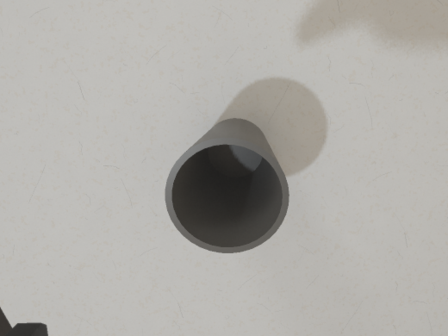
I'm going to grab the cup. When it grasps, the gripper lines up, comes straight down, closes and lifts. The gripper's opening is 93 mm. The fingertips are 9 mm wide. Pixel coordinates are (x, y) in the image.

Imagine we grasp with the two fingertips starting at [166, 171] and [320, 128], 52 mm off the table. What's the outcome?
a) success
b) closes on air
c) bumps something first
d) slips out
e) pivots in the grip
a
